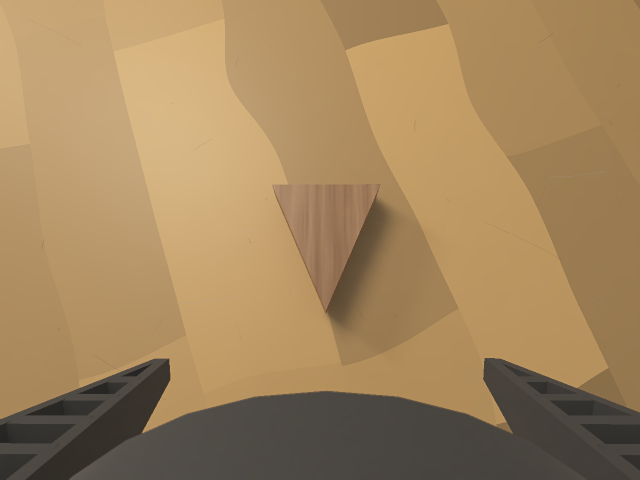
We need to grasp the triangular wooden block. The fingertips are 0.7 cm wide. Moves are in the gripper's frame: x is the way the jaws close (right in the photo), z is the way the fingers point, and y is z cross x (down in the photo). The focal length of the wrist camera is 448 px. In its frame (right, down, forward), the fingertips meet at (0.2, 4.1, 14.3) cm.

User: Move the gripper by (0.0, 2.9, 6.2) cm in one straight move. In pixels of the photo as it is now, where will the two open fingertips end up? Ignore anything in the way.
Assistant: (218, 366) and (434, 366)

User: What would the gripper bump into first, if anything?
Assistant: The table
